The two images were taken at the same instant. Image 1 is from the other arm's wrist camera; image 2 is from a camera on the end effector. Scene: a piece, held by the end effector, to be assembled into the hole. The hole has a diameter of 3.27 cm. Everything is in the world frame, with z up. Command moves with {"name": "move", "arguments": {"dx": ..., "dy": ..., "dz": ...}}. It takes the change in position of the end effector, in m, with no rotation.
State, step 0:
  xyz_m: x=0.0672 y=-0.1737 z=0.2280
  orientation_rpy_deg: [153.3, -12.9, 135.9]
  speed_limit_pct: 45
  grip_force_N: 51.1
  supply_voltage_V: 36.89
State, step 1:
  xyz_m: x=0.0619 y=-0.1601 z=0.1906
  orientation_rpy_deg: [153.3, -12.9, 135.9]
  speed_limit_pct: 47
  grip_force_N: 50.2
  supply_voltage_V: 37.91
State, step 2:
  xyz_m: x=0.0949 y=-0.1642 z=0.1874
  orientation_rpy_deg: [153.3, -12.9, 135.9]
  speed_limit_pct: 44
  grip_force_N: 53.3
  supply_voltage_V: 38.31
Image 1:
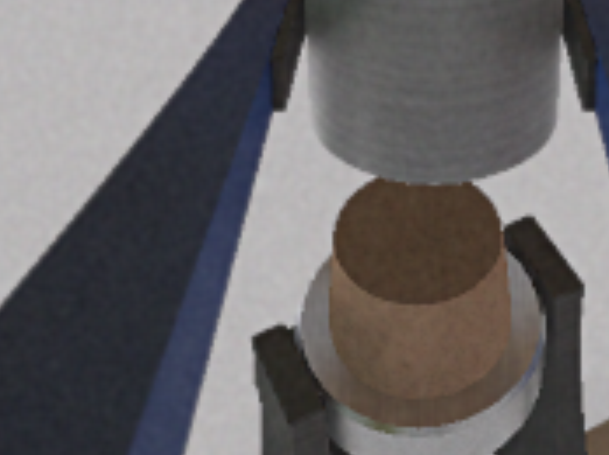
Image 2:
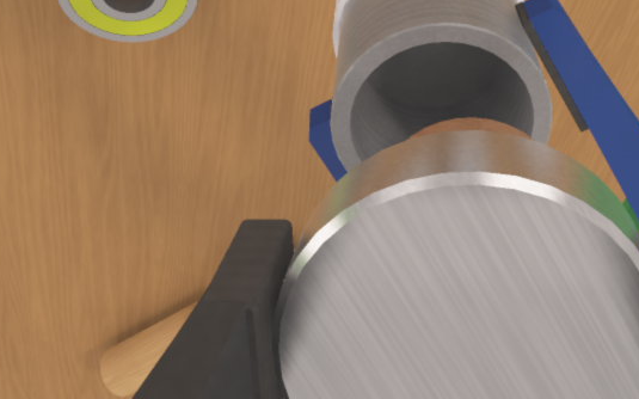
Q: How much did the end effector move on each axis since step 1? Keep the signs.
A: x=0.0330 y=-0.0041 z=-0.0032
